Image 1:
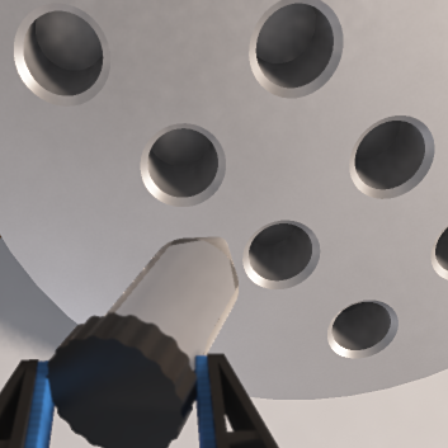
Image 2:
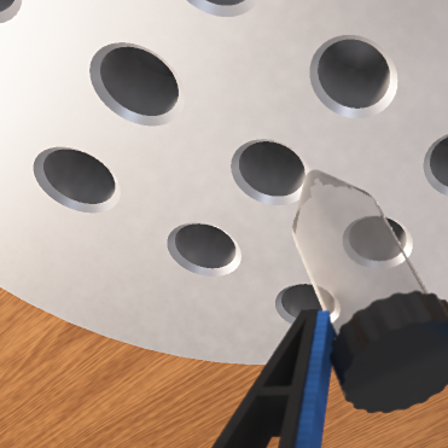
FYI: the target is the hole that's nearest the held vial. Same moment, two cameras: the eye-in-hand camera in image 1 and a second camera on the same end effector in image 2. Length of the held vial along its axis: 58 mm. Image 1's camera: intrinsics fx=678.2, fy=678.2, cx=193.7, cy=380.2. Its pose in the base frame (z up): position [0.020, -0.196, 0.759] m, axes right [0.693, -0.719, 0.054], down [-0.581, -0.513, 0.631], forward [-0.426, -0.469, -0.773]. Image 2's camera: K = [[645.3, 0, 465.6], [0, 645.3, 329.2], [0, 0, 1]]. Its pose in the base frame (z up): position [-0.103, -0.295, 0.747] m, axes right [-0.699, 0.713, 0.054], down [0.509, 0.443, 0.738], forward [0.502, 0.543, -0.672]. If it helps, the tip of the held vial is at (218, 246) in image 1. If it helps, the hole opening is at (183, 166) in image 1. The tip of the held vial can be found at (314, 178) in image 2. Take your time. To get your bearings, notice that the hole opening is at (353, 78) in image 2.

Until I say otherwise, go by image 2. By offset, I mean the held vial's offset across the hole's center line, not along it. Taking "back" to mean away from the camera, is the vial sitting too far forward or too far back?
too far back
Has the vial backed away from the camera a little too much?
Yes
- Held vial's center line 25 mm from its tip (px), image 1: (181, 299)
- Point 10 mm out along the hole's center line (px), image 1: (184, 181)
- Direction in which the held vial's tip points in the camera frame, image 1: [0.31, -0.57, 0.76]
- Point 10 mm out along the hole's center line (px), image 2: (351, 96)
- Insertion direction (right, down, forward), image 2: [-0.05, -0.74, 0.67]
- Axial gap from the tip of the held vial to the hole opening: 47 mm
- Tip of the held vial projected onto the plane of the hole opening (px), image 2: (332, 79)
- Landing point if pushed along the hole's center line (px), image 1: (204, 165)
